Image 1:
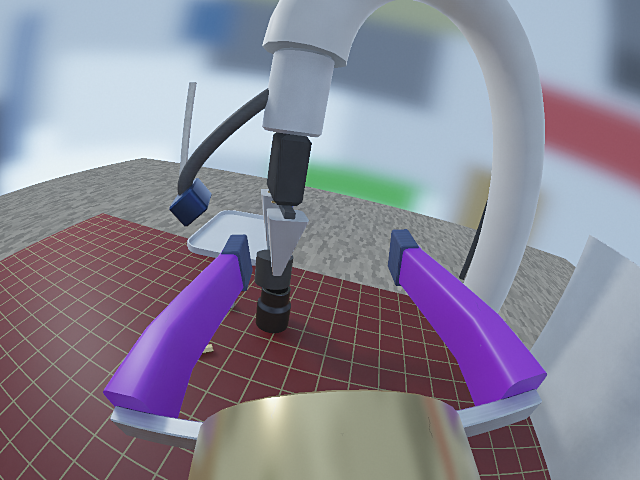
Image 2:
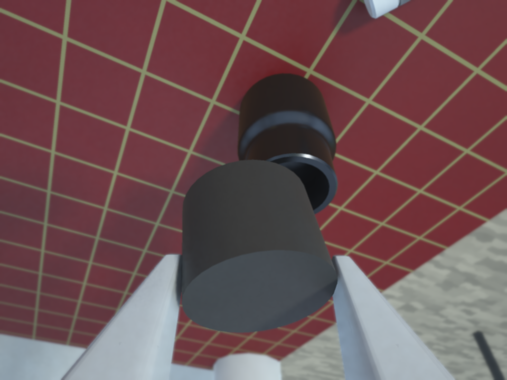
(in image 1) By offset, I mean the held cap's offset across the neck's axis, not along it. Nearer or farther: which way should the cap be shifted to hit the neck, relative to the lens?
Farther

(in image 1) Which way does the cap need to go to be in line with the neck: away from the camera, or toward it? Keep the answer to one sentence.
It needs to go away from the camera.

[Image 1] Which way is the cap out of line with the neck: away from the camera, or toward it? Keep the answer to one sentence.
It is out of line toward the camera.

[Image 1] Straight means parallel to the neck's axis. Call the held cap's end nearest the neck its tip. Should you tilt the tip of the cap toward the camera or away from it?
away

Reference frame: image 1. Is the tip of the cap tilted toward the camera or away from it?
toward

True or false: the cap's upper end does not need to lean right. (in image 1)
false

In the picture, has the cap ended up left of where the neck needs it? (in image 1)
Yes
